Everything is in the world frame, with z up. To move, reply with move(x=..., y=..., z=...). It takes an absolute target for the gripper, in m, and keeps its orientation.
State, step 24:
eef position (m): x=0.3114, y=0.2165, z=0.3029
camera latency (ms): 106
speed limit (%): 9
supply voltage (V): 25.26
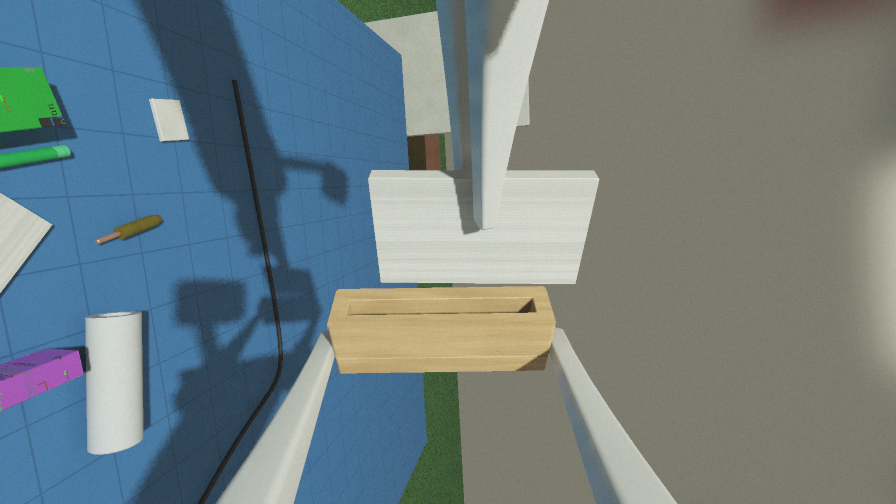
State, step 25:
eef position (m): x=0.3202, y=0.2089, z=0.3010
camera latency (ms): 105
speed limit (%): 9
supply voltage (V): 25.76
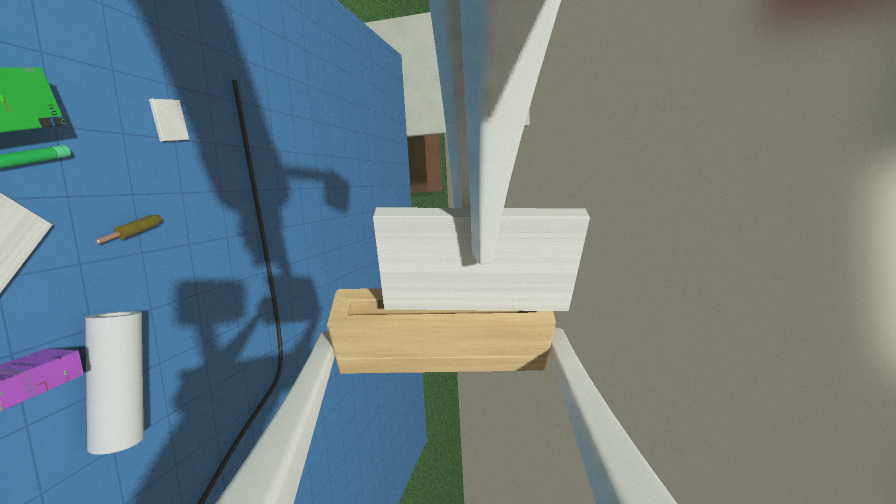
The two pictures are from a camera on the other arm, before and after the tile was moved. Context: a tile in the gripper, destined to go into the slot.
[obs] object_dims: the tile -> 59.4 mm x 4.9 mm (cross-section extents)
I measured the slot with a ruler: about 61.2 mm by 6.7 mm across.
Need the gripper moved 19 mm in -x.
move(x=0.3012, y=0.2089, z=0.3010)
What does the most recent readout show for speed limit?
9%
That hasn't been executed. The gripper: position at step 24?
x=0.3114, y=0.2165, z=0.3029
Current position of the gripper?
x=0.3202, y=0.2089, z=0.3010
